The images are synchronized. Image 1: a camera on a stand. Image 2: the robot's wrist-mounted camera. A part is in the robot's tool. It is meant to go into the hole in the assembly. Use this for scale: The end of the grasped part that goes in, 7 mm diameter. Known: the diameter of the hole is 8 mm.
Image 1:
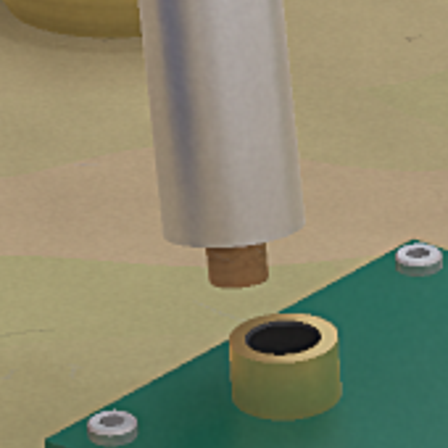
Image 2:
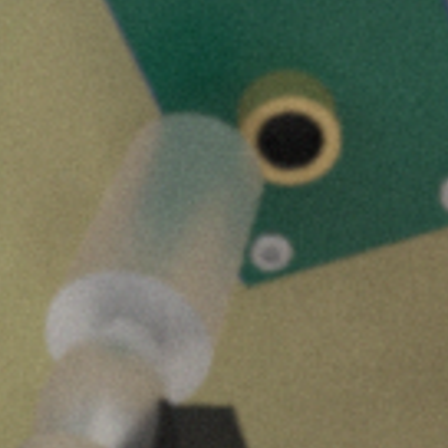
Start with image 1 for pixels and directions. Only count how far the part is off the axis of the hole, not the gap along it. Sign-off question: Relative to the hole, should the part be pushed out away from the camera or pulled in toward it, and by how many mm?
In toward the camera, 10 mm
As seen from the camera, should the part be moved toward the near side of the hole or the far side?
near
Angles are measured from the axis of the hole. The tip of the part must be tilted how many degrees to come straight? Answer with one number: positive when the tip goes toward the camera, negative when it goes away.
-11°
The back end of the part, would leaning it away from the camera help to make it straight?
No
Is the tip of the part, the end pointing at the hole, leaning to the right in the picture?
Yes
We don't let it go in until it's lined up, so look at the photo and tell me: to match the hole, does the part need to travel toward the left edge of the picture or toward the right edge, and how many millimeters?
Toward the right edge, 5 mm
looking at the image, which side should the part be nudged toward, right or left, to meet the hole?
right
